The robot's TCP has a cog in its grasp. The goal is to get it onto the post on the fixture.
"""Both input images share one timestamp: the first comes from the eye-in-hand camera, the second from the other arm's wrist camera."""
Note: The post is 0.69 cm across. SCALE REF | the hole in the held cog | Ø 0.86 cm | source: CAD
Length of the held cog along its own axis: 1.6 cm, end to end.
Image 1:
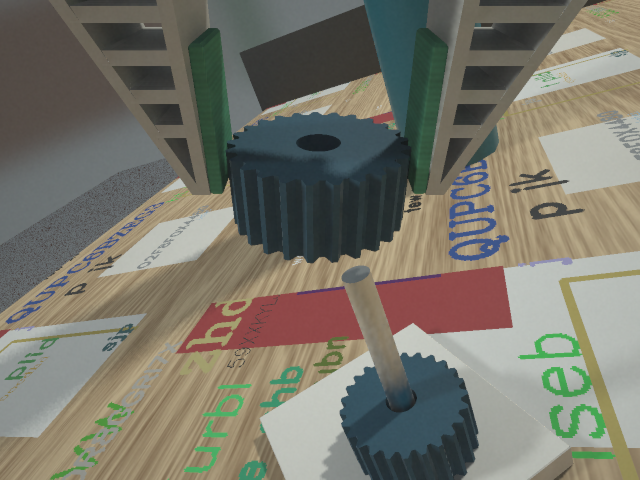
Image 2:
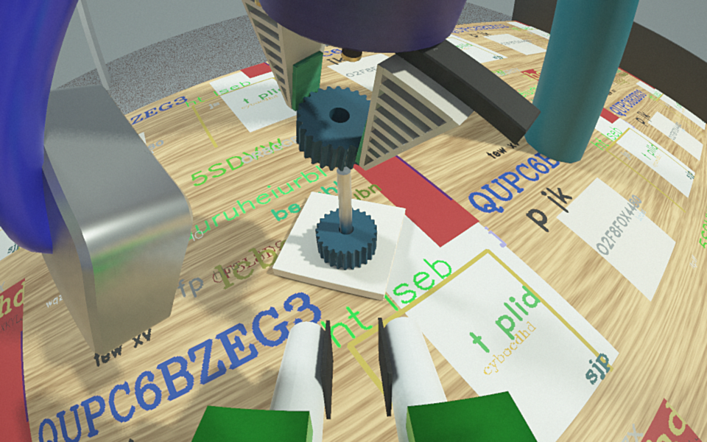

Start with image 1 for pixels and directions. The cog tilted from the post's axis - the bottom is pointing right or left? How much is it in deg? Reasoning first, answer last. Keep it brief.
Bottom at (318, 212)
10 mm back along its center line: (318, 169)
If it were straight, that would be at (302, 169)
The difference has a component of 15.4 px right
At about 5.01 px/mm, that's 15.4 / 5.01 = 3.1 mm
Its top leans asin(3.1 / 10) = 18° that way, so its bottom points left
Final answer: Left, 18°
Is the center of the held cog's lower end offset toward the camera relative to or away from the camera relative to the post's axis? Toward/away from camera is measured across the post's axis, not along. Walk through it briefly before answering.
Image 1: bottom at (318, 212), post at (355, 274)
Image 2: bottom at (335, 138), post at (343, 170)
Let g be the gap along the axis, d the offset away from image 1's camera, and s the offset to the right in image 1
s ≈ -2.9 mm
In image 1 it looks 14.8 mm out along the axis: 0.86 g + 0.52 d + 0.01 s = 14.8
In image 2 it looks -3.0 mm across the axis (right is positive): 0.58 d + 0.81 s = -3.0
Solving: g = 17.9 mm, d = -1.1 mm
Final answer: Toward
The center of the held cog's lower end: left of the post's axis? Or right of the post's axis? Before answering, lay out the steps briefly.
Bottom at (318, 212), post at (355, 274)
Gap along the axis ≈ 18.1 mm
Pushed straight on, it lands at (344, 280)
Its miss has a component of 12.8 px left
Scale that way ≈ 4.37 px/mm
Offset = 12.8 / 4.37 = 2.9 mm
Final answer: Left
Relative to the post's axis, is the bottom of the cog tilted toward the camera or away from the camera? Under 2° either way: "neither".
Away
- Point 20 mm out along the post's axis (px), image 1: (327, 197)
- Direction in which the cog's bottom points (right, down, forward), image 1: [0.00, 0.82, 0.57]
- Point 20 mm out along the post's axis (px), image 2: (342, 135)
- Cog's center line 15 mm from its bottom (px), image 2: (339, 116)
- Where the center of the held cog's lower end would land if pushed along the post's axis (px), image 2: (337, 169)
